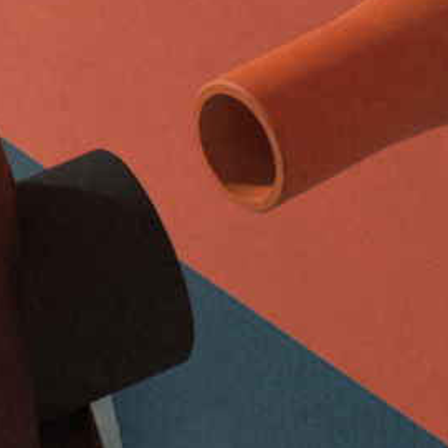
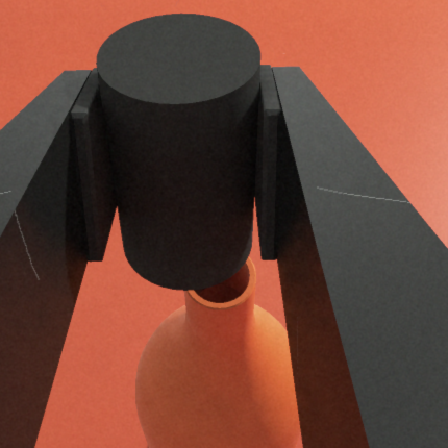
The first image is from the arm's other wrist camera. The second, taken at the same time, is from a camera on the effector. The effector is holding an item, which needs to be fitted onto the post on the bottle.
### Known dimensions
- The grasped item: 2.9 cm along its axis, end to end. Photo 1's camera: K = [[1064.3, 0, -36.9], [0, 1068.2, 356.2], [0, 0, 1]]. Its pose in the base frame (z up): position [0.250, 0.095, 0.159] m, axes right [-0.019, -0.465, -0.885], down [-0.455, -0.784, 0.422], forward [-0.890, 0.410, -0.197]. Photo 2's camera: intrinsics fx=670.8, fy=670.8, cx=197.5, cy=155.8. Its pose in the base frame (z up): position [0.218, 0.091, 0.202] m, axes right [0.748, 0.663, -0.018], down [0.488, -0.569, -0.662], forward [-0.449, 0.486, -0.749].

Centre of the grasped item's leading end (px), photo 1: (140, 255)
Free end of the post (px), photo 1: (235, 148)
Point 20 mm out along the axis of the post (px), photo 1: (10, 265)
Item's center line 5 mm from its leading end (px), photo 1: (79, 281)
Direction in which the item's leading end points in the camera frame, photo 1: [0.92, -0.39, 0.08]
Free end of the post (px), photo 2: (219, 275)
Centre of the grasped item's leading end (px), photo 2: (187, 239)
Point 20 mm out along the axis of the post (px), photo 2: (218, 197)
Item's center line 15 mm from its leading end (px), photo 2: (183, 153)
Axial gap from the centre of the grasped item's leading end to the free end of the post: 10.0 mm
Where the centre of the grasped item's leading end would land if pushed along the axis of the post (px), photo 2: (190, 274)
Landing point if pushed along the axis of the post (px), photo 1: (247, 198)
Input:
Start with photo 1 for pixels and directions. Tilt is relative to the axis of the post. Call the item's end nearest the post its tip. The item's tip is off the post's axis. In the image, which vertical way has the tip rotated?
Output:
Down
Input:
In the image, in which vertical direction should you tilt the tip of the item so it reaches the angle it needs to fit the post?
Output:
Up
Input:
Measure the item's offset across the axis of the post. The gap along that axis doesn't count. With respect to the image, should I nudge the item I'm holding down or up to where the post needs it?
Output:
up
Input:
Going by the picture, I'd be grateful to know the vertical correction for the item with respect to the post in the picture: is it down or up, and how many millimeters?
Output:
Up, 3.7 mm
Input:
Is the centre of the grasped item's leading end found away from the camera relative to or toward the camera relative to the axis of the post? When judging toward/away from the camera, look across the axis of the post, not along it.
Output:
Away
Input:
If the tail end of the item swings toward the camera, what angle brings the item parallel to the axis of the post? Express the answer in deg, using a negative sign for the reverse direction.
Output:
+10
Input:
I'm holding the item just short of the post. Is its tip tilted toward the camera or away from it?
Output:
Toward the camera.
